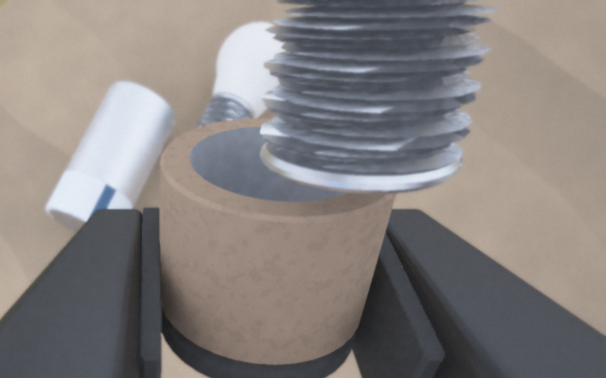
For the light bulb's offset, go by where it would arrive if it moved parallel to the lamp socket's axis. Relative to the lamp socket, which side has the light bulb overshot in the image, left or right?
Right

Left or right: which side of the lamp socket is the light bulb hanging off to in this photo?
right

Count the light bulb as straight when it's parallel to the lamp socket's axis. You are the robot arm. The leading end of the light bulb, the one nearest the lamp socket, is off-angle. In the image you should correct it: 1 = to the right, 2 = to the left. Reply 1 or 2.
2

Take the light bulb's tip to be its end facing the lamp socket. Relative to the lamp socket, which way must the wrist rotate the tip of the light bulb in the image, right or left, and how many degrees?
Left, 4 degrees

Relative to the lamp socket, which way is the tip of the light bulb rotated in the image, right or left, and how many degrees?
Right, 4 degrees

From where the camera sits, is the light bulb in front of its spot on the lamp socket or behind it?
in front

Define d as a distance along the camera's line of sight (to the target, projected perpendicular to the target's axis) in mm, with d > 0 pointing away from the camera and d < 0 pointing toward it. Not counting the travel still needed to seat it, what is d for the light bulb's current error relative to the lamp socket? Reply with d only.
-8.0

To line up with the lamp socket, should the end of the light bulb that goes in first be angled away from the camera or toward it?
away
